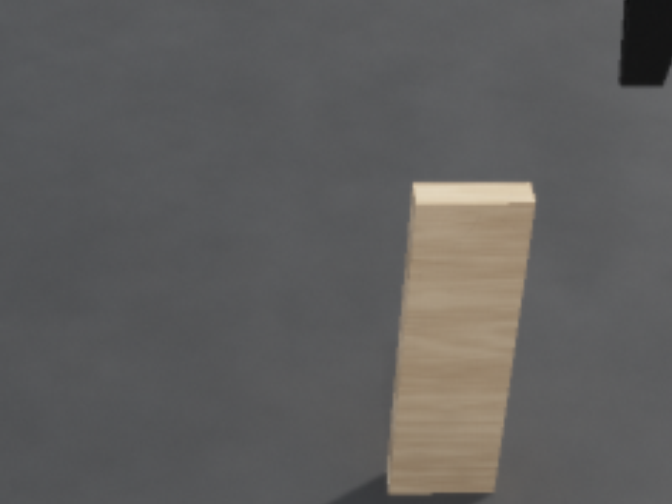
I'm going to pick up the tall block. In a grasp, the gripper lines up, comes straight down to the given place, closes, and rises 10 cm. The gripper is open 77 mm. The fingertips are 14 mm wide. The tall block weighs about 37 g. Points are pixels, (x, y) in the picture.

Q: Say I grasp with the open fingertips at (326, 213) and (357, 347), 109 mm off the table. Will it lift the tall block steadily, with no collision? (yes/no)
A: no
